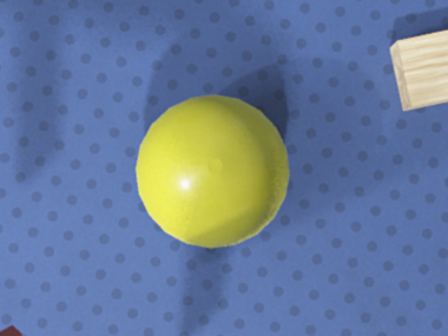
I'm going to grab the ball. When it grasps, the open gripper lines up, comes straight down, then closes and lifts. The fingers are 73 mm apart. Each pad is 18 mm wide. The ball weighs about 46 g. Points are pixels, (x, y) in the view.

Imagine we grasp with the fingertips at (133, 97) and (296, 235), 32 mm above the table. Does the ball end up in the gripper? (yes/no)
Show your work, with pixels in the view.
Way in: clear.
The fingers overlap it by 21 mm from their tips.
Width at the pads: 50 mm
Once gripped, the pads press on it about 10° from head-on.
Weight: about 46 g
Center of mass: (212, 171), 2 mm horizontally from the middle of where it's gripped
The pads can hold that.
Answer: yes
